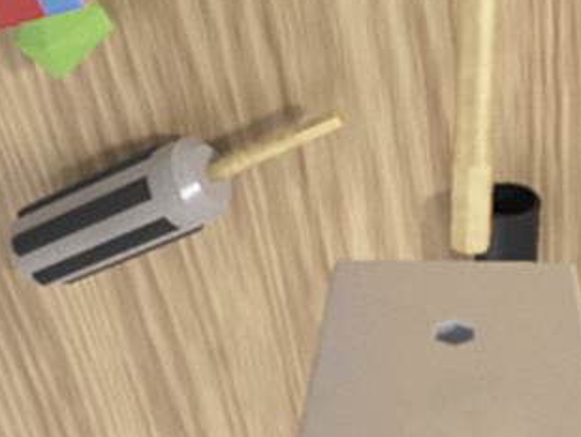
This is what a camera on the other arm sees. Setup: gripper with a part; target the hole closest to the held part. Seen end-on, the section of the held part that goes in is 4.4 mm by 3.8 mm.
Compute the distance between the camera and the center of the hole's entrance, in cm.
13.1 cm
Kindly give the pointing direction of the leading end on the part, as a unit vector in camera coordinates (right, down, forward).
[-0.01, 0.90, 0.43]
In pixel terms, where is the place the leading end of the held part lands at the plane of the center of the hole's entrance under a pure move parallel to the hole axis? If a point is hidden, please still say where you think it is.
(467, 332)
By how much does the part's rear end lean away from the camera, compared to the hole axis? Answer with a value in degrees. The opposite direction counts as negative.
3
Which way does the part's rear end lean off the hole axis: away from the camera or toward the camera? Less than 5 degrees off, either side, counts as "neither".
neither
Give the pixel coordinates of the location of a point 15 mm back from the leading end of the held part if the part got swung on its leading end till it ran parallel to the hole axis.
(473, 117)
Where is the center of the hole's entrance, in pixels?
(454, 332)
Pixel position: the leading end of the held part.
(470, 247)
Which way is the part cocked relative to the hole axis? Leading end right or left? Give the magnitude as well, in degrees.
1 degree left
